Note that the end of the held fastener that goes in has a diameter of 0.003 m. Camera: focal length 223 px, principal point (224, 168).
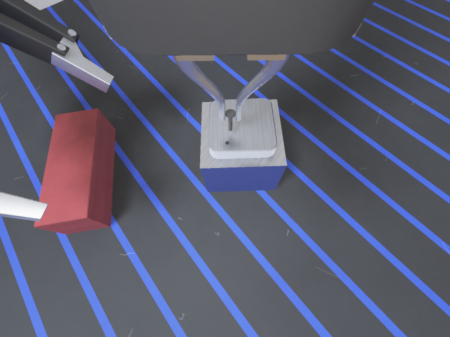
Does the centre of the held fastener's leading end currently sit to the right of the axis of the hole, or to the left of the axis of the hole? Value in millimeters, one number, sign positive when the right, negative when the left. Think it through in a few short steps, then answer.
Tip at (230, 129), hole at (227, 142)
Gap along the axis ≈ 5.9 mm
Pushed straight in, it lands at (230, 134)
Its miss has a component of 3.4 px to the right
Scale that way ≈ 1.33 px/mm
Offset = 3.4 / 1.33 = 2.6 mm
So: 2.6
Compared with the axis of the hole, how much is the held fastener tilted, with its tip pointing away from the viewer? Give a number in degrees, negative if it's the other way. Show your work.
If it were straight, the held fastener would be seen about 35° from end-on
It's seen about 47° from end-on
Its upper end leans 47 - 35 = 12° away from the viewer, so its tip points toward the viewer
So: -12
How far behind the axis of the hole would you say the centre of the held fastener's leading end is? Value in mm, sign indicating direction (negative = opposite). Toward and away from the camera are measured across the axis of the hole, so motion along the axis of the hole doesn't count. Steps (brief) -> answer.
Tip at (230, 129), hole at (227, 142)
Gap along the axis ≈ 5.9 mm
Pushed straight in, it lands at (230, 134)
Its miss has a component of 8.4 px away from the viewer
Scale that way ≈ 1.12 px/mm
Offset = 8.4 / 1.12 = 7.5 mm
So: 7.5
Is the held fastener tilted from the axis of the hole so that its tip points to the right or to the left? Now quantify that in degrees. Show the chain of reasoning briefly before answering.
Tip at (230, 129)
10 mm back along its center line: (230, 119)
If it were straight, that would be at (230, 121)
The difference has a component of 0.4 px to the right
At about 1.43 px/mm, that's 0.4 / 1.43 = 0.3 mm
Its upper end leans asin(0.3 / 10) = 2° that way, so its tip points to the left
So: left, 2°
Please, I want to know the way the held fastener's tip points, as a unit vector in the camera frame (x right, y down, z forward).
[0.02, 0.60, 0.80]
